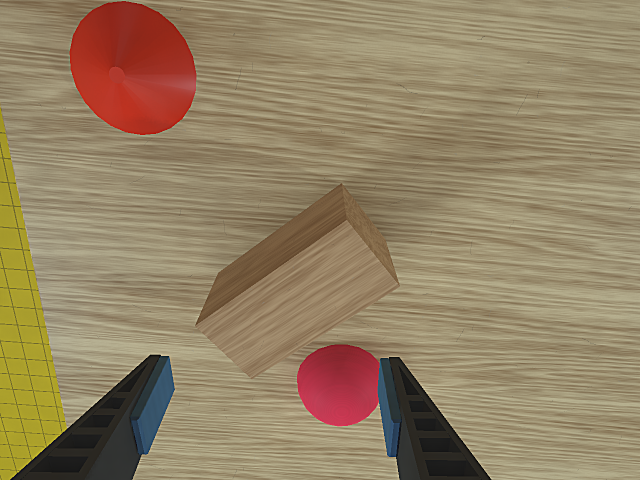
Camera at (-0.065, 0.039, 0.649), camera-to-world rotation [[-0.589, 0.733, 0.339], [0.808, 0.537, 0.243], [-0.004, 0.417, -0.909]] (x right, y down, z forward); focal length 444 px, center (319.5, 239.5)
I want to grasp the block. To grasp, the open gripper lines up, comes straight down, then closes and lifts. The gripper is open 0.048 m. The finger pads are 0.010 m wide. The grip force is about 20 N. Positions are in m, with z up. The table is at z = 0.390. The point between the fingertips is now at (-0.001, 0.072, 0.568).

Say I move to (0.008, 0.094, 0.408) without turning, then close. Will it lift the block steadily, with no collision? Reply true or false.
false

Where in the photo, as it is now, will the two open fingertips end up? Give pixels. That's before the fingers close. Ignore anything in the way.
(283, 208) and (366, 209)

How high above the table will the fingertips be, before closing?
0.018 m

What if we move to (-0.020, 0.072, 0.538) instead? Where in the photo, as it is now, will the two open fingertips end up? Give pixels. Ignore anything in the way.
(237, 256) and (409, 258)

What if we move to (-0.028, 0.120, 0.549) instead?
(394, 344) and (567, 346)
